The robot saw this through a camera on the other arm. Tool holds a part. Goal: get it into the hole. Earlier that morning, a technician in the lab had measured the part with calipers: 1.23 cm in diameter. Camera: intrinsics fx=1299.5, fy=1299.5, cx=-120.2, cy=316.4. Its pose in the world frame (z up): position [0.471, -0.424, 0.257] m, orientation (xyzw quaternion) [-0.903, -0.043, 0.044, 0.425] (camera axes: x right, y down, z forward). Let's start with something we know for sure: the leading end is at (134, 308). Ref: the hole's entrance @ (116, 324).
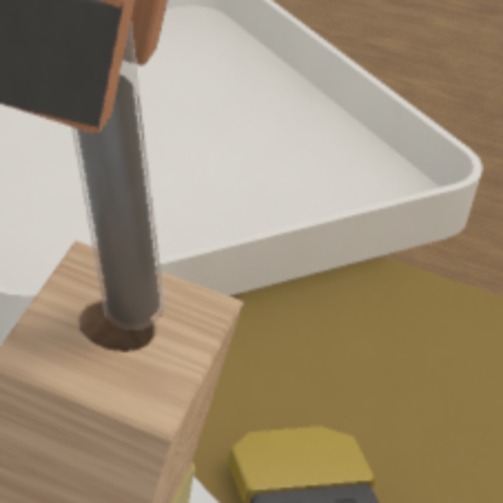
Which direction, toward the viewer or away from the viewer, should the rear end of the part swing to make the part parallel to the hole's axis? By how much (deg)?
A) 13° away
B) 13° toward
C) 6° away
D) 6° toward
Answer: A
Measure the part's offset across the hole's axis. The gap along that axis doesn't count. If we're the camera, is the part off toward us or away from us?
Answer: away from us
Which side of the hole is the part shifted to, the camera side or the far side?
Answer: The far side, 1 mm.
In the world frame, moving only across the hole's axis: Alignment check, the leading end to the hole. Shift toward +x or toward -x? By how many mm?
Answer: -x, 3 mm
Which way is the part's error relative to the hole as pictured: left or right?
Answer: Right
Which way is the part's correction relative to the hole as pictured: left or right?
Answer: Left
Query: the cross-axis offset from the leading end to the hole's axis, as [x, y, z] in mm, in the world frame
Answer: [-2.8, -0.7, 0.3]
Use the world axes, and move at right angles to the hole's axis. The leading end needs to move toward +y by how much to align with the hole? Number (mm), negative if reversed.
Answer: -1
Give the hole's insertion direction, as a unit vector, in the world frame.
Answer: [-0.10, 0.04, -0.99]
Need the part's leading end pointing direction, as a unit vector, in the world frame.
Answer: [0.18, 0.21, -0.96]
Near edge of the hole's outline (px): (110, 348)
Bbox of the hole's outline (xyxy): [79, 299, 154, 350]
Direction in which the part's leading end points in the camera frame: [0.24, 0.62, 0.75]
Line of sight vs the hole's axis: 49°
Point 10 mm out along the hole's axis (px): (125, 287)
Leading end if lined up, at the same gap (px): (120, 309)
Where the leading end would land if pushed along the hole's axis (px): (130, 323)
